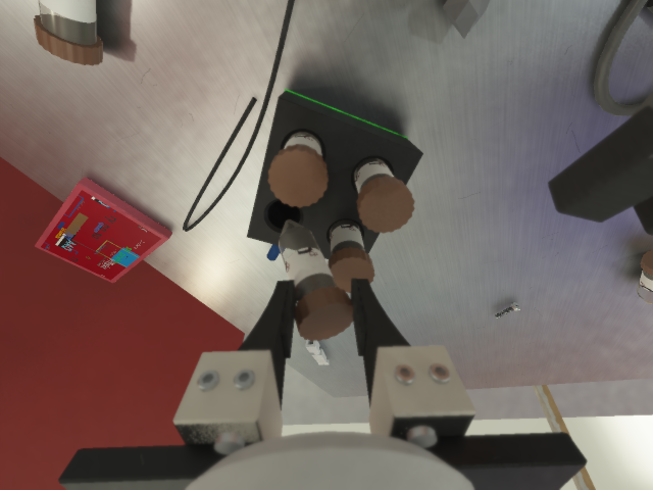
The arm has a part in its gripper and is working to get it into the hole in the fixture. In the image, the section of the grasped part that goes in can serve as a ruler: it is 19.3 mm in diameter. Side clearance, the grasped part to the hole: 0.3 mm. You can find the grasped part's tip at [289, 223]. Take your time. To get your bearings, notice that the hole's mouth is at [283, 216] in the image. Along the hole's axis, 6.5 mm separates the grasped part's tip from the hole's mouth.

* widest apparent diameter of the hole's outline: 34 px
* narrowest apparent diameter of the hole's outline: 29 px
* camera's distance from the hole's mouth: 16.4 cm
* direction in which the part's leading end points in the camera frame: [-0.32, -0.63, 0.71]
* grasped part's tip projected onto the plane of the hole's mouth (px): [290, 217]
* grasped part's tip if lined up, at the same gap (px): [282, 222]
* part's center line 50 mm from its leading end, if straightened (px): [277, 281]
